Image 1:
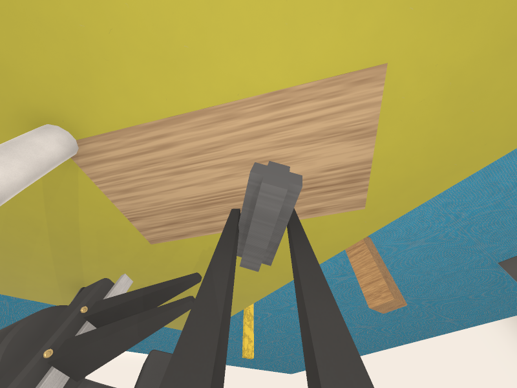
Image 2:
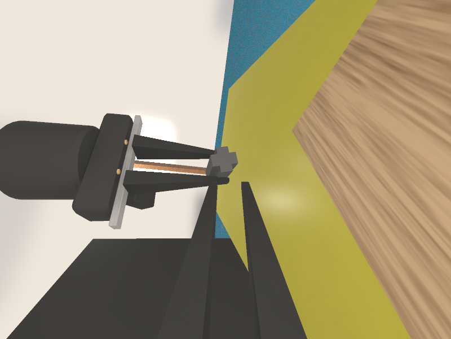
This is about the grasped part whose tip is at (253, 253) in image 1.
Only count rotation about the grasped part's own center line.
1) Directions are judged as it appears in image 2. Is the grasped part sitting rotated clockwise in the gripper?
no
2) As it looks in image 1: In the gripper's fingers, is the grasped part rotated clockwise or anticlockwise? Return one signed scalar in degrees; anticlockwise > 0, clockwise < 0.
-10
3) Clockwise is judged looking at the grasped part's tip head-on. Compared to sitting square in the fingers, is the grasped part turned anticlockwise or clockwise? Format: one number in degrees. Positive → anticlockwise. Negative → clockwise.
10
